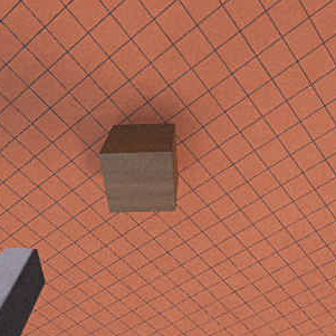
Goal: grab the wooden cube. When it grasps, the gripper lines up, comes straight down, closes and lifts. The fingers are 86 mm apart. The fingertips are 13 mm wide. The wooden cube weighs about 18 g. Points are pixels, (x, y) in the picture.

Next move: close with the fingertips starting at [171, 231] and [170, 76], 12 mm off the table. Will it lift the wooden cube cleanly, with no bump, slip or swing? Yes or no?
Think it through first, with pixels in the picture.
Way in: clear.
The fingers overlap it by 19 mm from their tips.
Width at the pads: 30 mm
Once gripped, the pads press on it head-on.
Weight: about 18 g
Center of mass: [143, 166], 13 mm horizontally from the middle of where it's gripped
The pads can hold that.
Answer: Yes
